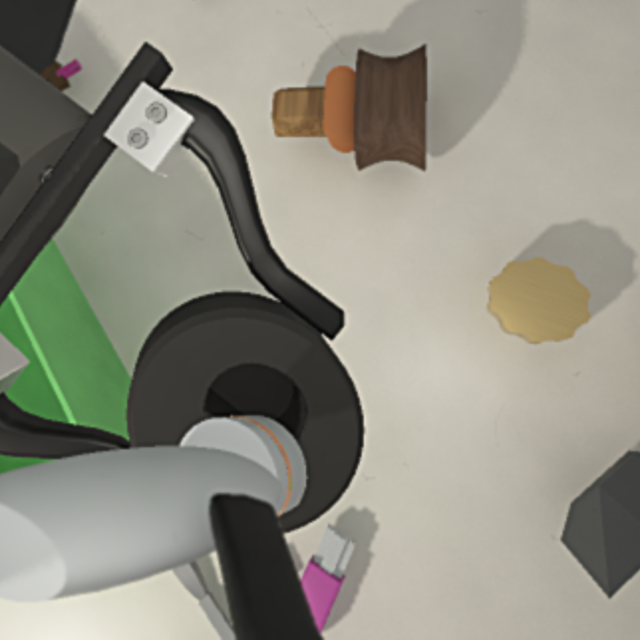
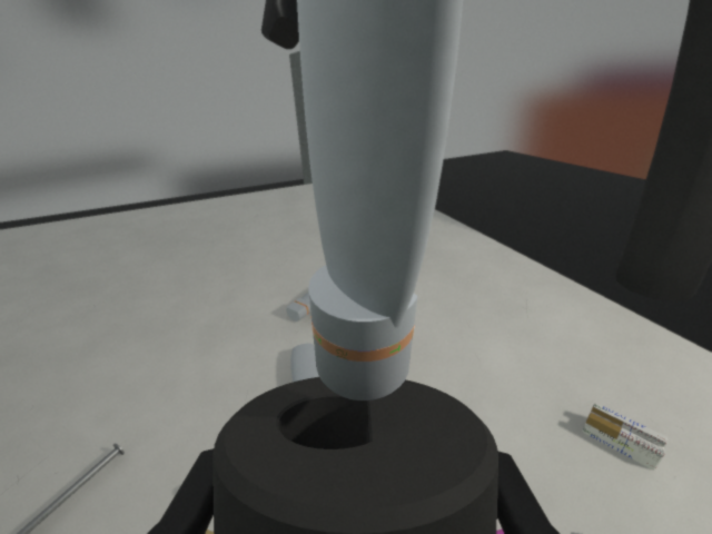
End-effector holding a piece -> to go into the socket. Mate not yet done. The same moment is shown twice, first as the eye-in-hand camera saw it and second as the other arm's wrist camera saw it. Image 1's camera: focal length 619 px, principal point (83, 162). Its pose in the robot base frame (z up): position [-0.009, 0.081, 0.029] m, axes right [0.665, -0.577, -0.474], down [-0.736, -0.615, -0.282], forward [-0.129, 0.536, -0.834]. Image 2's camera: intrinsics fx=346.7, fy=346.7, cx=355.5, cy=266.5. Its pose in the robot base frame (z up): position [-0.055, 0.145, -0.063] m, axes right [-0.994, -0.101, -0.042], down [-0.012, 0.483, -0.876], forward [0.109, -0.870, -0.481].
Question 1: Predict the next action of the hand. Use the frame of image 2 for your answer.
Swing the piece's rear end 31° away from the viewer, pivoting on its tip. Turn it 35° clockwise, as seen from its rear end. Shift the piece 5.9 mm to the left and 4.0 mm toward the viewer. Then slide it straight in.
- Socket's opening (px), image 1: (255, 413)
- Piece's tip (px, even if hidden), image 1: (259, 465)
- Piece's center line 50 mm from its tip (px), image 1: (152, 496)
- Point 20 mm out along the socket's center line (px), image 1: (265, 455)
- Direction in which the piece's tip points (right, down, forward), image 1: [0.54, 0.29, 0.79]
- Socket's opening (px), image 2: (334, 416)
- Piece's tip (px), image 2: (362, 362)
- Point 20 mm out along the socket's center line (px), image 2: (334, 319)
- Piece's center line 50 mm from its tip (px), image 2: (365, 109)
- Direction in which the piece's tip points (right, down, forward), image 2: [0.00, 0.84, 0.55]
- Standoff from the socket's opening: 10.0 mm
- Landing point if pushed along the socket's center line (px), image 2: (362, 407)
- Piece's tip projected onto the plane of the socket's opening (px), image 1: (254, 443)
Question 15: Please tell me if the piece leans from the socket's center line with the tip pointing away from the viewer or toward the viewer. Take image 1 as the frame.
Away
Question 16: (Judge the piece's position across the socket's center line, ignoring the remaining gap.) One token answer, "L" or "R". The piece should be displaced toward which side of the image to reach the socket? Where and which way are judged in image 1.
R
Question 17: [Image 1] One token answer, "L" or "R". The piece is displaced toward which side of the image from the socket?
L
